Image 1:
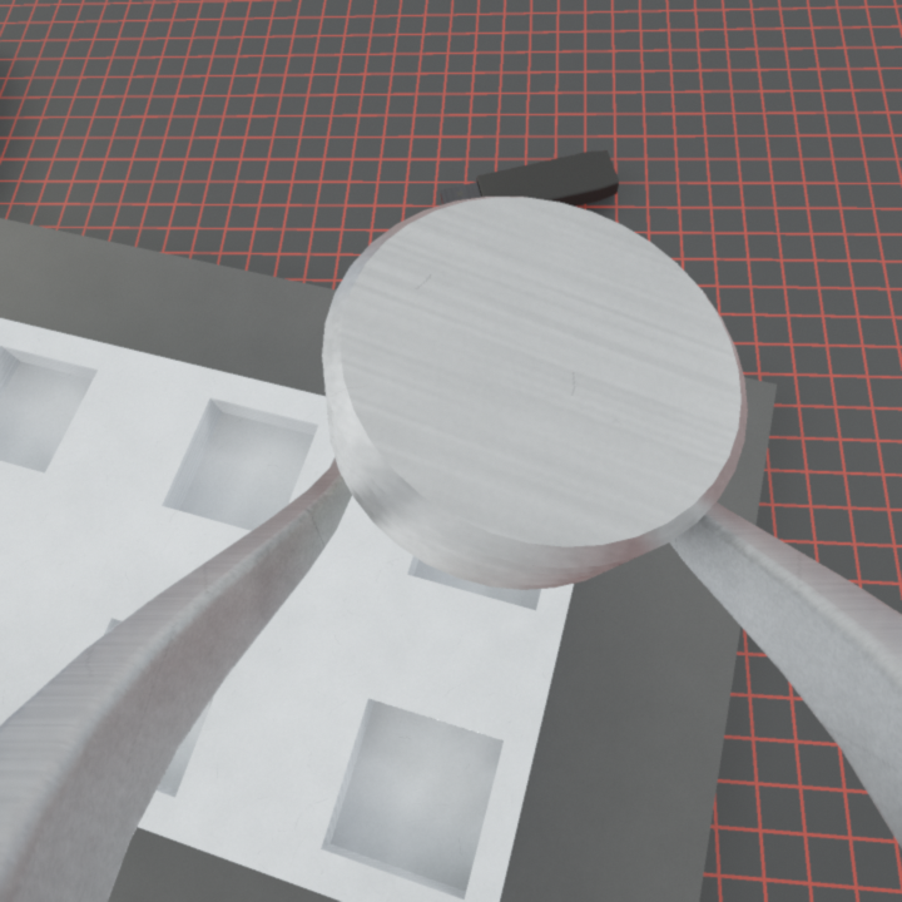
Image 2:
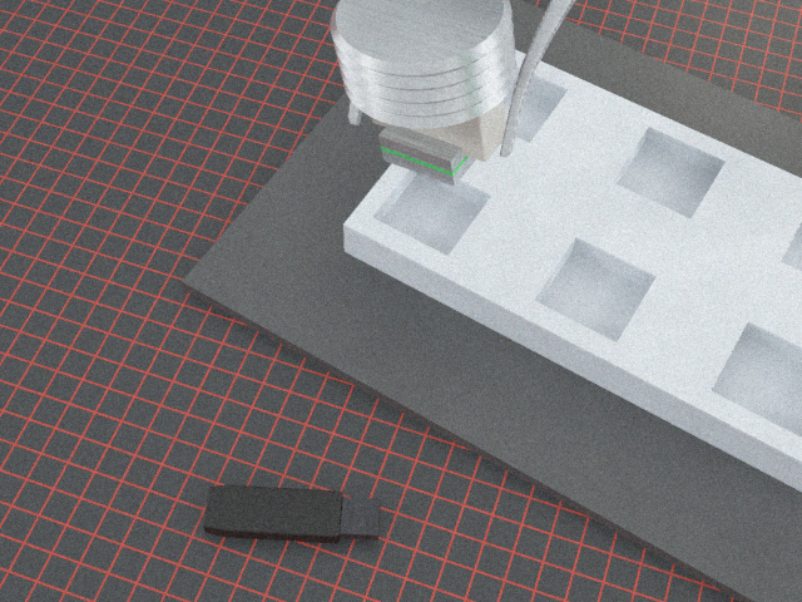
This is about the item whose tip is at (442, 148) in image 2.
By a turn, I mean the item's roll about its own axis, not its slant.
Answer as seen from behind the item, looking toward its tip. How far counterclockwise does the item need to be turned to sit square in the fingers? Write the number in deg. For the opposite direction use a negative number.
18.9
